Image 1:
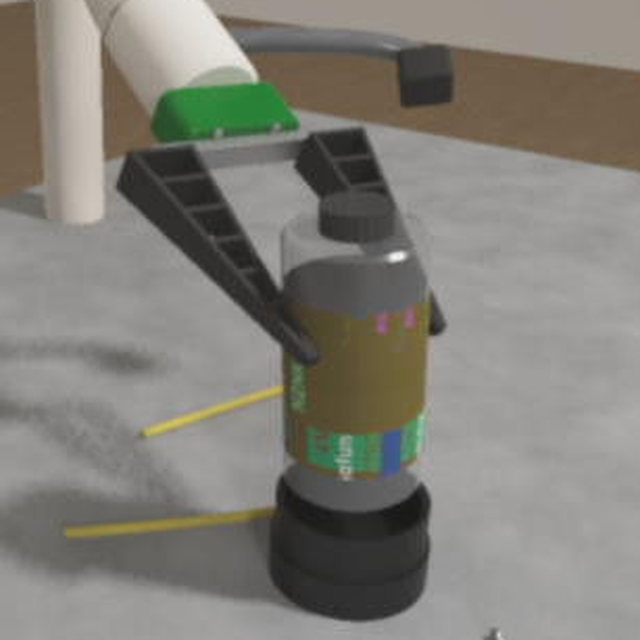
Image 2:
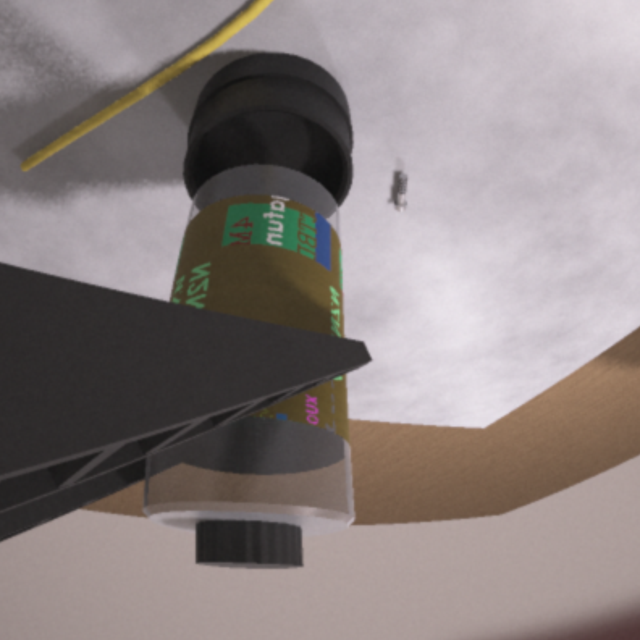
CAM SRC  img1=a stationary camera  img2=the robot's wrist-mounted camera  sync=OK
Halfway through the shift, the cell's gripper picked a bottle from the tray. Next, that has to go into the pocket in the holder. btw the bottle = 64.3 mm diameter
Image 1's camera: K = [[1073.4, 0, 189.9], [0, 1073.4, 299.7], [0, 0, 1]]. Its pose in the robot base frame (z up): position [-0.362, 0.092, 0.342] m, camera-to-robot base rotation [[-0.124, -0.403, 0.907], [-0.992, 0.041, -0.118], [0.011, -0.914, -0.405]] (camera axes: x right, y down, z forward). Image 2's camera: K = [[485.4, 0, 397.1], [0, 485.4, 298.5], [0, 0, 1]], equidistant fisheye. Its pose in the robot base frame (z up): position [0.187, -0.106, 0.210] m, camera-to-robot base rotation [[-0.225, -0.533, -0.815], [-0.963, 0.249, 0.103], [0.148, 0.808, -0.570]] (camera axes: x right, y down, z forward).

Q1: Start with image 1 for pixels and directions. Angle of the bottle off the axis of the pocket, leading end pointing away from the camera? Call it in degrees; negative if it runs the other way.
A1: 1
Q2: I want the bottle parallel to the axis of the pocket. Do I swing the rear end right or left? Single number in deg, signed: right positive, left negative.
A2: 3
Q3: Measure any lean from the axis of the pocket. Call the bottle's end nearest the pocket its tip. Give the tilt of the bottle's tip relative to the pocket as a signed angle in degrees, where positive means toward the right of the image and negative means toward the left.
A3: +3°
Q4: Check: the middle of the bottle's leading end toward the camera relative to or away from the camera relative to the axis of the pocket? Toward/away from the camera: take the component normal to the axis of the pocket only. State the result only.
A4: toward
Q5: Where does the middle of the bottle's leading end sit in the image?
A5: (351, 473)
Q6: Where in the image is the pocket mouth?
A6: (352, 494)
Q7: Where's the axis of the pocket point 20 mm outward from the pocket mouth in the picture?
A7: (355, 459)
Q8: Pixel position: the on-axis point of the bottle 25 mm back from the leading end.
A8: (352, 428)
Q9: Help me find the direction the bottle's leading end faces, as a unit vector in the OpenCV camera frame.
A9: [0.05, 0.91, 0.42]
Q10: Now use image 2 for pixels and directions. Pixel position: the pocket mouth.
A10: (267, 178)
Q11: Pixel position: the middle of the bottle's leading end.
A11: (265, 219)
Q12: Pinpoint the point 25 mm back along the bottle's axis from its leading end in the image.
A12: (260, 265)
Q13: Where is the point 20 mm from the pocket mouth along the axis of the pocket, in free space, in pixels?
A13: (265, 209)
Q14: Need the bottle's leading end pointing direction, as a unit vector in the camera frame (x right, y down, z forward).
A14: [-0.09, -0.83, 0.56]
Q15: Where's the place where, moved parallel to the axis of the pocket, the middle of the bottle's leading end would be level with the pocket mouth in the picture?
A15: (266, 192)
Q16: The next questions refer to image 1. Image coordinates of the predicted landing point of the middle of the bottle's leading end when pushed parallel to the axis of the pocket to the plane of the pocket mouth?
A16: (348, 503)
